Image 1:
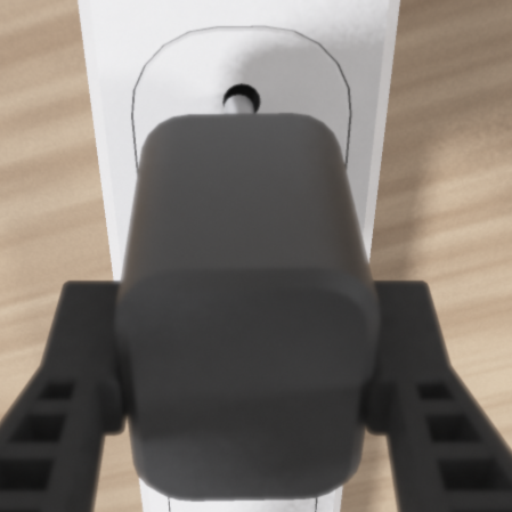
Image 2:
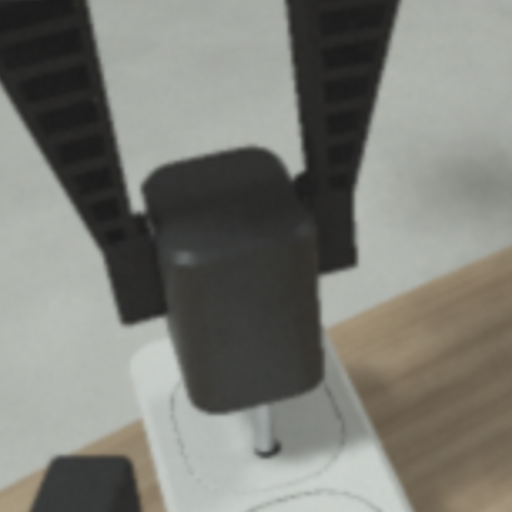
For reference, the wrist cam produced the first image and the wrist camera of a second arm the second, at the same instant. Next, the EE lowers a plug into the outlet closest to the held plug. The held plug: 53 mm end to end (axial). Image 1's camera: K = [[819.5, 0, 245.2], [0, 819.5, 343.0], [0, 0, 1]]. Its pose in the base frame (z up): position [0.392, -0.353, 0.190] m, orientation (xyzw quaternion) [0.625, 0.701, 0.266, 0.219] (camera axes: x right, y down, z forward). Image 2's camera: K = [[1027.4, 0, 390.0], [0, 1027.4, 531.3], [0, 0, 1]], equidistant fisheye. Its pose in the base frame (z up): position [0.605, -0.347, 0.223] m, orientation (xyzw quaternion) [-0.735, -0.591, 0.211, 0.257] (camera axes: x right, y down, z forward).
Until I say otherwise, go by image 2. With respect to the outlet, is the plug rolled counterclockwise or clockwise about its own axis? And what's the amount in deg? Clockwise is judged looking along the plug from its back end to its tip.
0 degrees

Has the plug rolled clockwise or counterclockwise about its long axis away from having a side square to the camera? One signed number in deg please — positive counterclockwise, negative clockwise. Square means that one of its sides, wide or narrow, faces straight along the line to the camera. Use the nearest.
8

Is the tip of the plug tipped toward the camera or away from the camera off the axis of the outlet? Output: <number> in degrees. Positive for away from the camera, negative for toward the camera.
0

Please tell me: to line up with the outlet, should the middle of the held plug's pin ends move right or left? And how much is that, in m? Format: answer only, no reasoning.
right, 0.0004 m

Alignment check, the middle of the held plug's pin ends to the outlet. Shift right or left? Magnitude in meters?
right, 0.0004 m
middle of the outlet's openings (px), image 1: (241, 160)
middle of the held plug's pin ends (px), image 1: (239, 166)
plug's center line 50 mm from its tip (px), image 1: (247, 387)
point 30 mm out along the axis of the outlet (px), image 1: (247, 271)
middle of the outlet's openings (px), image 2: (255, 416)
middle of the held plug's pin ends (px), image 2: (253, 414)
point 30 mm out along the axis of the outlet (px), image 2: (239, 302)
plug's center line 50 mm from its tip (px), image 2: (224, 209)
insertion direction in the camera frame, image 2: [0.01, 0.63, 0.78]
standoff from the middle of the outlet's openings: 0.0012 m
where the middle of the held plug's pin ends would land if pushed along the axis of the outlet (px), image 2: (253, 418)
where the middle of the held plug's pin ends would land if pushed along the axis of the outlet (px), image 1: (238, 162)
